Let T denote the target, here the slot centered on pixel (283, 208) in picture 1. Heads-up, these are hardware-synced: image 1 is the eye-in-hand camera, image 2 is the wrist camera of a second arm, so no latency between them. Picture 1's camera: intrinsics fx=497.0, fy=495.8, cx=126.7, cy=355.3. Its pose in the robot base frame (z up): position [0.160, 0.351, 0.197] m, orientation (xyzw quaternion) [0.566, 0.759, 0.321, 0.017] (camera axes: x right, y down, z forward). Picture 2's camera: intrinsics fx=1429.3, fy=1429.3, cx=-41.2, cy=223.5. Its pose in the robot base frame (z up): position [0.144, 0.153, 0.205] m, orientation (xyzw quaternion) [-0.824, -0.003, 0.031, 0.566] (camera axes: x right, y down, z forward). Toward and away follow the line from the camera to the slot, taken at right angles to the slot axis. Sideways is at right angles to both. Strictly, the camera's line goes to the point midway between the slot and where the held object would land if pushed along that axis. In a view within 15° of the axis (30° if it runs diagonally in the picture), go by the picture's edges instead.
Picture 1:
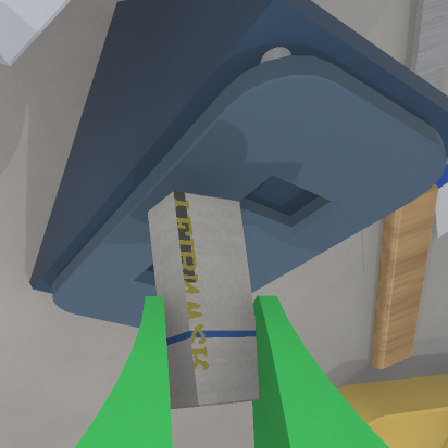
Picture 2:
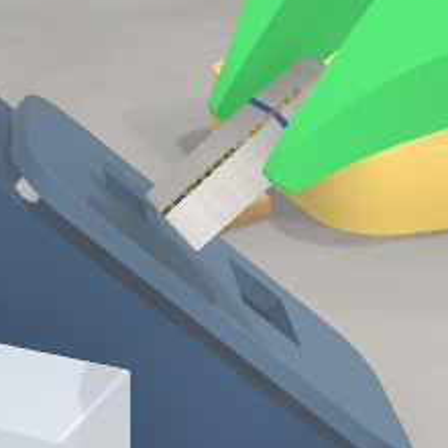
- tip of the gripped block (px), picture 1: (193, 205)
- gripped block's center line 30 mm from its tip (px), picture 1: (211, 353)
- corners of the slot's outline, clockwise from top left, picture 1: (235, 210), (272, 180), (332, 206), (292, 232)
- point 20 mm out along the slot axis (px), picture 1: (294, 289)
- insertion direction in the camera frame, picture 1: [-0.01, -0.94, 0.33]
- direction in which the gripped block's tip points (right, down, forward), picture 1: [-0.10, -0.99, 0.12]
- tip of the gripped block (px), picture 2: (169, 223)
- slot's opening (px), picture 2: (130, 194)
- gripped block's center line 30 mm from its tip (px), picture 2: (290, 114)
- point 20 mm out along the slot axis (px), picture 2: (197, 122)
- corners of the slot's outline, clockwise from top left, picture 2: (106, 163), (148, 196), (155, 227), (111, 192)
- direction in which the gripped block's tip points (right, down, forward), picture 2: [-0.73, 0.68, 0.10]
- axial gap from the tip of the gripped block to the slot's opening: 5.6 mm
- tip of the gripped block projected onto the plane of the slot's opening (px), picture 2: (149, 244)
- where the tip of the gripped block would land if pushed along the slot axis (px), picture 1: (191, 182)
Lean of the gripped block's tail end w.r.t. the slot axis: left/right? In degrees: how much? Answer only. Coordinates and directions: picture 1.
right, 1°
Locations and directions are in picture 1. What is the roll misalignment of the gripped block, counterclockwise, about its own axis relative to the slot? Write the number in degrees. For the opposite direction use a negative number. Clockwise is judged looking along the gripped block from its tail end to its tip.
2
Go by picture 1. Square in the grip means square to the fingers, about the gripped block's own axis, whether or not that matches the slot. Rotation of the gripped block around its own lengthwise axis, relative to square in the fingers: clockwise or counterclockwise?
clockwise
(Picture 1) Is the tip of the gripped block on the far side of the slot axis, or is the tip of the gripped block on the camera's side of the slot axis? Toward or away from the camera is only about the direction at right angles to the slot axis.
camera's side
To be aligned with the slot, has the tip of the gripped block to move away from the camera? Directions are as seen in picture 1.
yes
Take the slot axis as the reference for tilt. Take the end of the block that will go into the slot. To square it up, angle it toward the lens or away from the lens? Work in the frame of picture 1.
Away from the lens
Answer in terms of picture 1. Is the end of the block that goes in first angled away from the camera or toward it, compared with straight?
toward
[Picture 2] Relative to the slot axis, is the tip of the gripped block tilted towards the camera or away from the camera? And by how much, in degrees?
towards, 13°
